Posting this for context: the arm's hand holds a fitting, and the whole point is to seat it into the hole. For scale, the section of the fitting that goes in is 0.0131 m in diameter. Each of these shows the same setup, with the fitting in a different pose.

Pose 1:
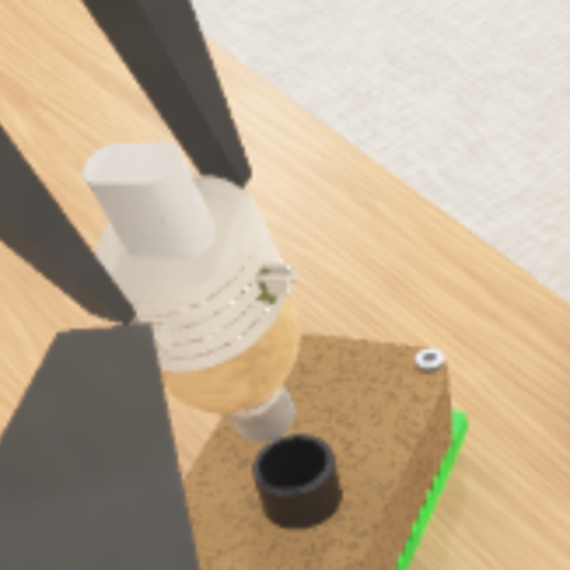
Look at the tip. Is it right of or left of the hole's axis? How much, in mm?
left, 3.3 mm
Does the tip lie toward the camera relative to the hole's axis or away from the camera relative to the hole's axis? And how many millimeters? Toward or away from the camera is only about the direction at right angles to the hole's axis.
away, 4.2 mm
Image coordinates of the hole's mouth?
[292, 462]
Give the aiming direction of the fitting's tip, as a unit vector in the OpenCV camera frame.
[0.38, 0.52, 0.76]

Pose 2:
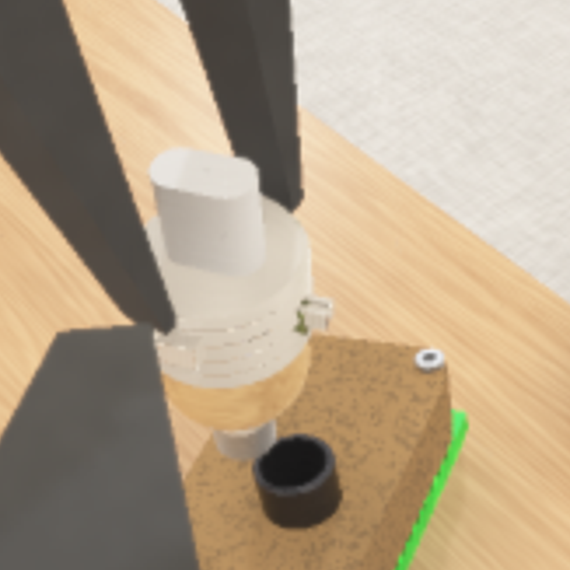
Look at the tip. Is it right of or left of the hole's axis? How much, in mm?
left, 8.4 mm
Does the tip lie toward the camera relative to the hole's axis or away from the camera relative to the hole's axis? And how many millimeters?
away, 1.5 mm
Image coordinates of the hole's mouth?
[292, 462]
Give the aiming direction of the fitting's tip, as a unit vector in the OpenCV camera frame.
[0.16, 0.53, 0.83]

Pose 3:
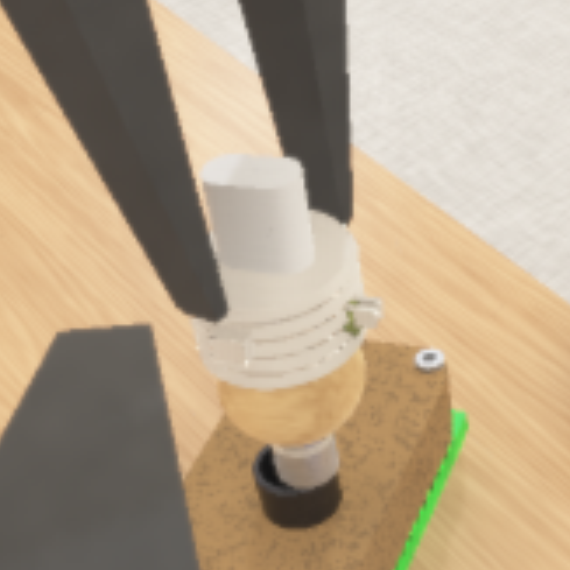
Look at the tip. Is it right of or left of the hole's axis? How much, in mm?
right, 2.9 mm
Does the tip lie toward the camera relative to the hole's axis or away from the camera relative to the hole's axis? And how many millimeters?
toward, 3.2 mm
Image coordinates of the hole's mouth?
[292, 462]
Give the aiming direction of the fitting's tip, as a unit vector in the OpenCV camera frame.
[0.23, 0.66, 0.71]

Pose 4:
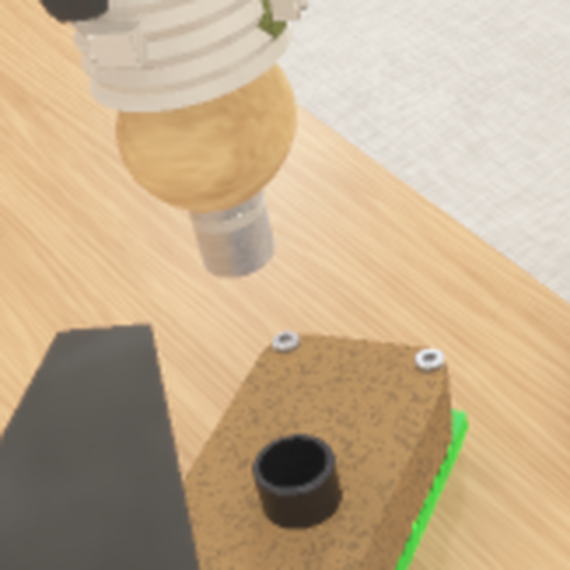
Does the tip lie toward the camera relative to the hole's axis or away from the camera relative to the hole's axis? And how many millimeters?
toward, 4.9 mm
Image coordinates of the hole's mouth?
[292, 462]
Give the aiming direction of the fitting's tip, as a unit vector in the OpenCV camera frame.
[0.26, 0.67, 0.69]
